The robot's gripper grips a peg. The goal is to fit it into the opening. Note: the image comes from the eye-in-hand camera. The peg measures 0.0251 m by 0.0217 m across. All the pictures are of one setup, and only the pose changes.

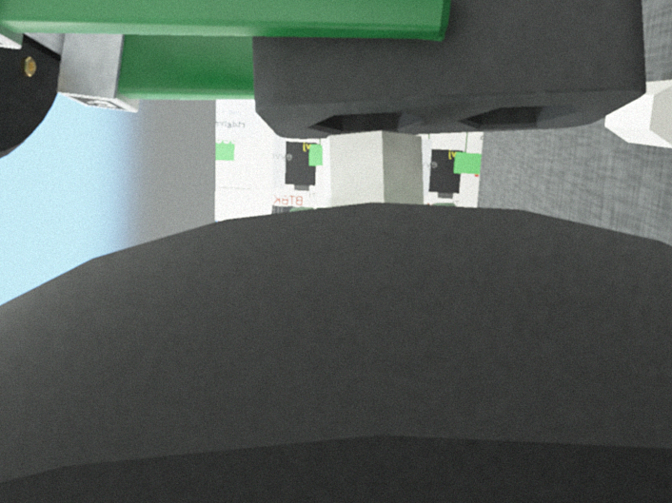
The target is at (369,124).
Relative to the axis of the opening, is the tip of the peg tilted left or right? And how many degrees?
1° right
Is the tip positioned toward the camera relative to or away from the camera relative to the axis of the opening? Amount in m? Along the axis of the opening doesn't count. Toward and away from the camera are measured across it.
0.004 m toward
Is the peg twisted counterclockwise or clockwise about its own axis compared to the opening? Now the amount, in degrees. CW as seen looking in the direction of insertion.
19° counterclockwise

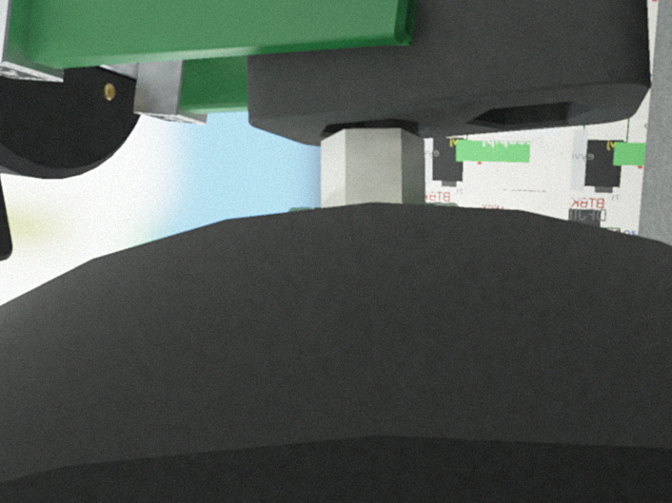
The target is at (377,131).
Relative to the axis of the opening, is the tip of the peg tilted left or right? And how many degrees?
1° right
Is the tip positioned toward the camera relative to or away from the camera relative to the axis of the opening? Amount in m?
0.002 m toward
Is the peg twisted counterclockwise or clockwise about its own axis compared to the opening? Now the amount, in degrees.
17° clockwise

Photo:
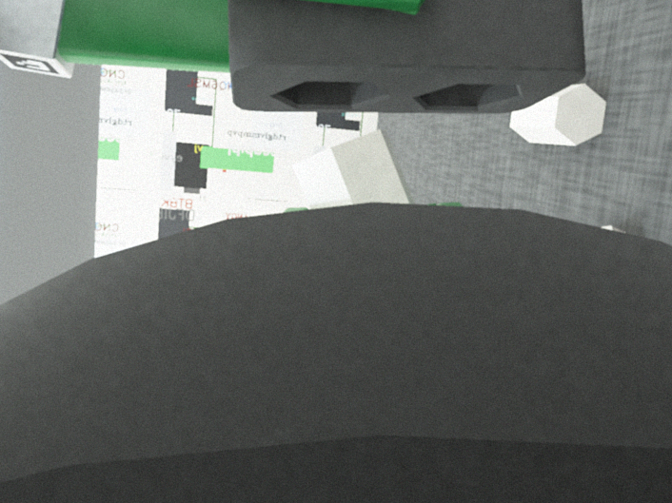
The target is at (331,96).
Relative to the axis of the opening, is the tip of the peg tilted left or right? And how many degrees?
20° left
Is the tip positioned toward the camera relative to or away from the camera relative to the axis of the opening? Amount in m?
0.011 m toward
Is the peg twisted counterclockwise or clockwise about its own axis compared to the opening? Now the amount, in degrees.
9° clockwise

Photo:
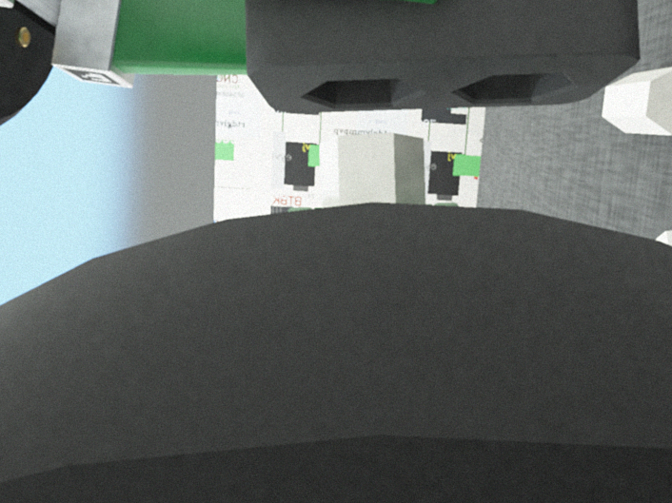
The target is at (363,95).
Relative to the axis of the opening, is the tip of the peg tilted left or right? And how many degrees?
0°
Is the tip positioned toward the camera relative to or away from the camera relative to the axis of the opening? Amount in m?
0.004 m toward
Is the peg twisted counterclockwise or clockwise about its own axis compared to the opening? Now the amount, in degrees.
7° counterclockwise

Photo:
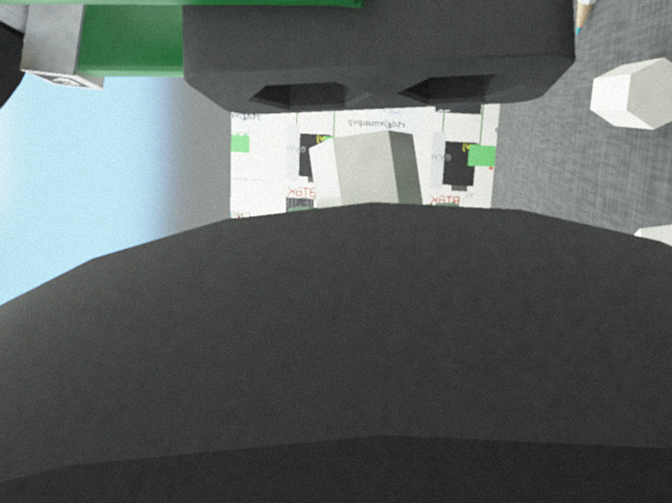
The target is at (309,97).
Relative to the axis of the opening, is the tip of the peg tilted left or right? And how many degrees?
6° left
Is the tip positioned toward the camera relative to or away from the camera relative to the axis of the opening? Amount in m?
0.005 m toward
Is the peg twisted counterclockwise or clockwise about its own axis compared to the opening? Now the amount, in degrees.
3° clockwise

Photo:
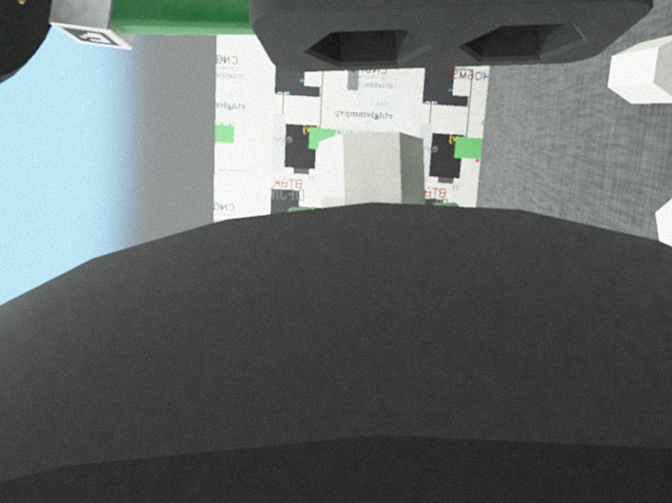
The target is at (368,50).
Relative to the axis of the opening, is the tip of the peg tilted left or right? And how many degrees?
0°
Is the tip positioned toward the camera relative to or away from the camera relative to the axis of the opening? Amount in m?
0.000 m
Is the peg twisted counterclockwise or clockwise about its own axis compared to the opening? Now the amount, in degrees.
0°

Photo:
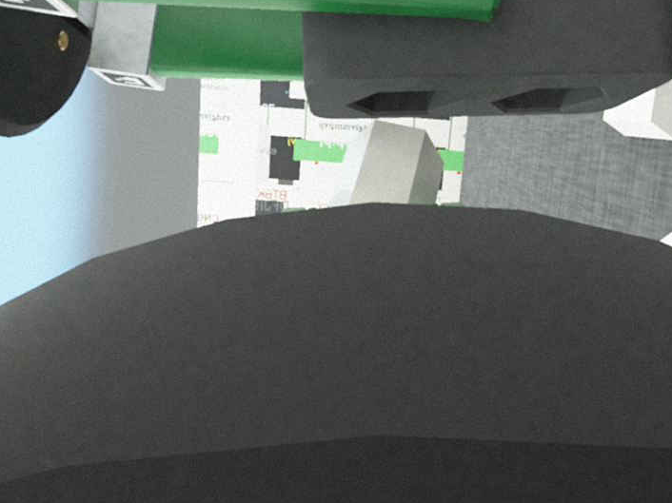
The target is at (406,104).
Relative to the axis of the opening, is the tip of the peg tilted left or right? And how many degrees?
13° right
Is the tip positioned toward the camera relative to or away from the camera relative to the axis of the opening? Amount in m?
0.001 m away
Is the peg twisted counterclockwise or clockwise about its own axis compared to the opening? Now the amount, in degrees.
3° counterclockwise
